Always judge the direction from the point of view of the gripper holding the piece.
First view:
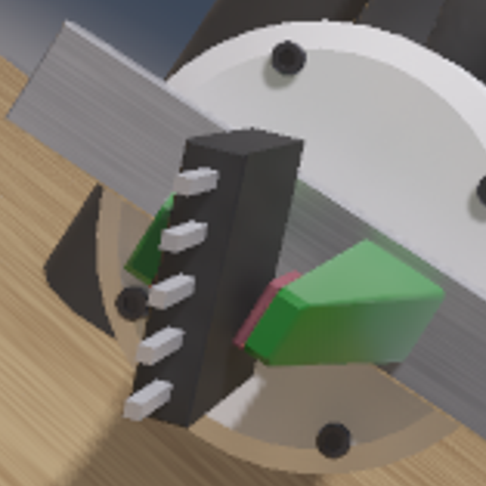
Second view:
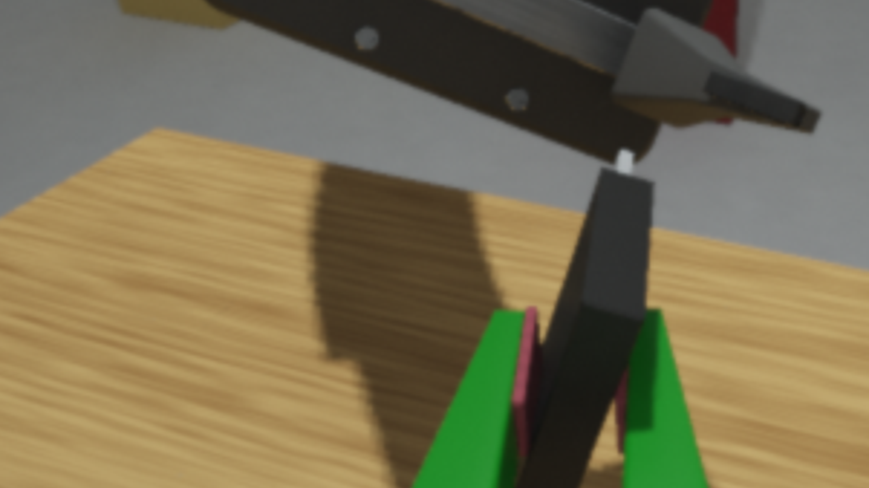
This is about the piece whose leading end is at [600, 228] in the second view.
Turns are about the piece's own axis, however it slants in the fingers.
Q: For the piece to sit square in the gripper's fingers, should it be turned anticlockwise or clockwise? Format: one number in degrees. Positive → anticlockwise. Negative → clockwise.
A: 19
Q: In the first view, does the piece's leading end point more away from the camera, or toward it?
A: toward
